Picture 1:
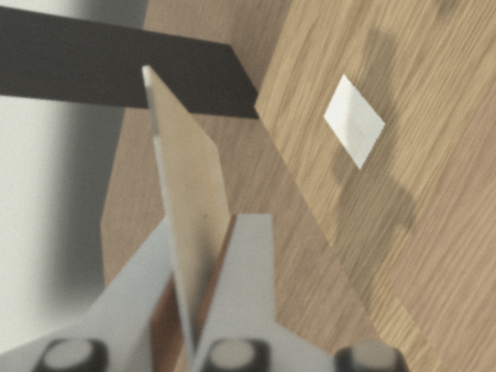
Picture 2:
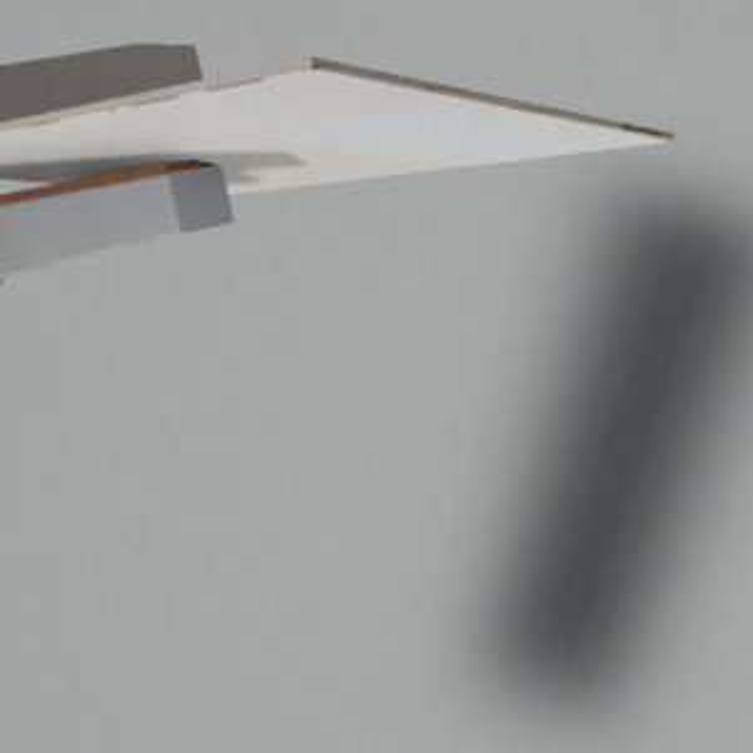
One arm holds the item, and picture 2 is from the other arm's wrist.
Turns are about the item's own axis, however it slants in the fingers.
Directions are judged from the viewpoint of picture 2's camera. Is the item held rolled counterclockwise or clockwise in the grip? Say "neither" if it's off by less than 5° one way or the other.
clockwise
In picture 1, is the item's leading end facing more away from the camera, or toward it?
away
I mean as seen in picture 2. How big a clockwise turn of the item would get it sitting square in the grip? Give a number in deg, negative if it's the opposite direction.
-12
